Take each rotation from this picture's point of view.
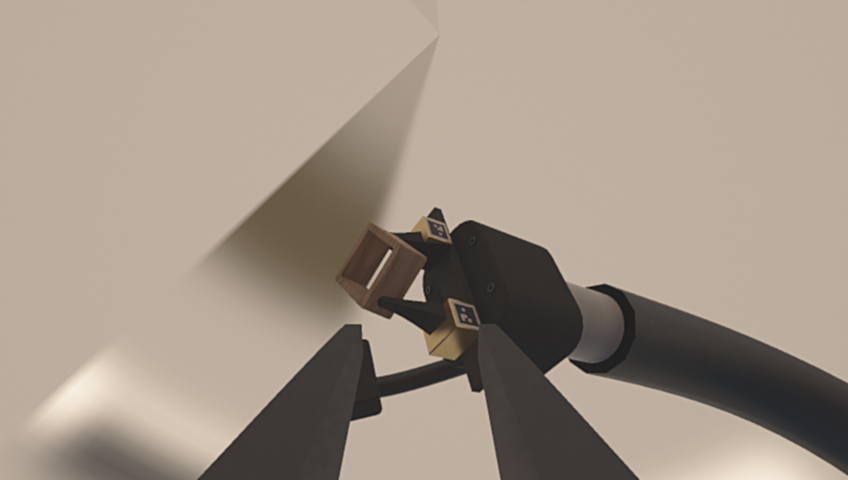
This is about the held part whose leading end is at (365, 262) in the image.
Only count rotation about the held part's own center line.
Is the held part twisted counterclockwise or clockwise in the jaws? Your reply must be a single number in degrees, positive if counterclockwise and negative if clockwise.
28
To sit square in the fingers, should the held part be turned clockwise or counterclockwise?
Clockwise
